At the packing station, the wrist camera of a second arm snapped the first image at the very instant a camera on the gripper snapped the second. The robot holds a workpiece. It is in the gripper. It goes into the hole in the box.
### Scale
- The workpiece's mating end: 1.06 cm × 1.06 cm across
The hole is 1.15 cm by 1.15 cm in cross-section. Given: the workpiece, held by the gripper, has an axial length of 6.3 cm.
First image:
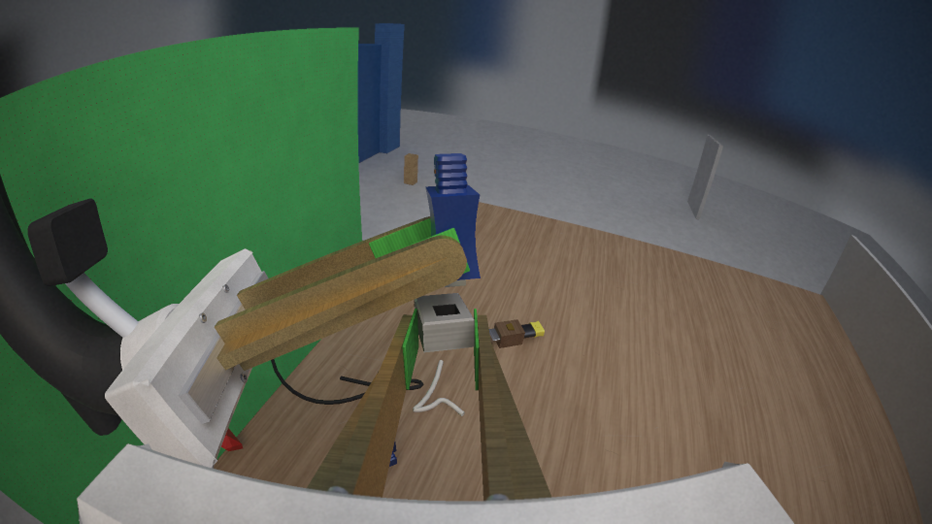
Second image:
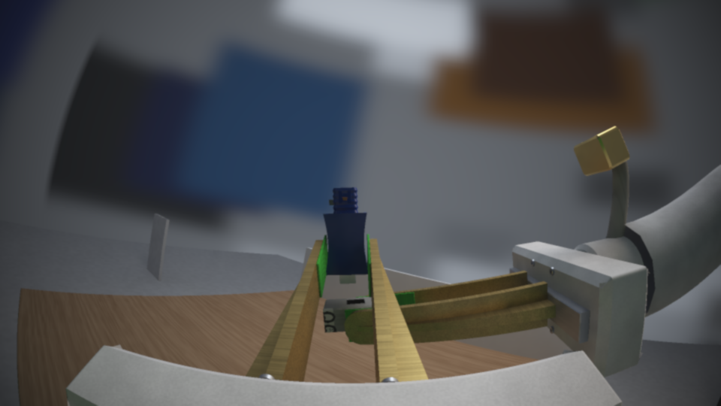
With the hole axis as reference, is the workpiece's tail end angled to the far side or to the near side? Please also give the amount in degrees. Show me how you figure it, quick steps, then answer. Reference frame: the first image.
If it were straight, the workpiece would be seen about 68° from end-on
It's seen about 66° from end-on
Its tail end leans 68 - 66 = 2° to the near side, so its tip points to the far side
Final answer: Near side, 2°
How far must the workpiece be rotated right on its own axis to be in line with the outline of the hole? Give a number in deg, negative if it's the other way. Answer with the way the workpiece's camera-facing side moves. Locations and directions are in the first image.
3
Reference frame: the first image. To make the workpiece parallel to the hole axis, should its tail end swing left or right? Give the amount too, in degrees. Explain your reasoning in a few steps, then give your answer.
Tip at (453, 282)
50 mm back along its center line: (450, 182)
If it were straight, that would be at (454, 182)
The difference has a component of 3.5 px left
At about 2.16 px/mm, that's 3.5 / 2.16 = 1.6 mm
Its tail end leans asin(1.6 / 50) = 2° that way, so its tip points right
Final answer: Right, 2°
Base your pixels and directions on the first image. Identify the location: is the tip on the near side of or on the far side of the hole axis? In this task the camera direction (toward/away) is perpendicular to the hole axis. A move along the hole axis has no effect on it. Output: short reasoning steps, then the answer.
The first image: tip at (453, 282), hole at (446, 309)
The second image: tip at (348, 281), hole at (355, 301)
Let g be the gap along the axis, d the offset away from the first image's camera, and s the offset to the right in the first image
s ≈ 3.8 mm
In the first image it looks 13.7 mm out along the axis: 0.9 g + 0.43 d = 13.7
In the second image it looks -4.0 mm across the axis (right is positive): -0.98 d + 0.2 s = -4.0
Solving: g = 12.9 mm, d = 4.9 mm
Final answer: Far side
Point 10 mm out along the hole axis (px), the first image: (446, 291)
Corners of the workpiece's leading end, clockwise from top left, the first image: (442, 279), (461, 277), (465, 285), (445, 287)
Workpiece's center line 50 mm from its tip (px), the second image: (345, 207)
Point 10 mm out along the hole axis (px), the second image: (354, 287)
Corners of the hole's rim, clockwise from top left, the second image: (347, 300), (363, 298), (364, 303), (347, 304)
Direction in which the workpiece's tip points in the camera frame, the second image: [0.03, 1.00, -0.03]
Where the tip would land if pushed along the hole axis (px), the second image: (349, 300)
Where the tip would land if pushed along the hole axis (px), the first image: (453, 305)
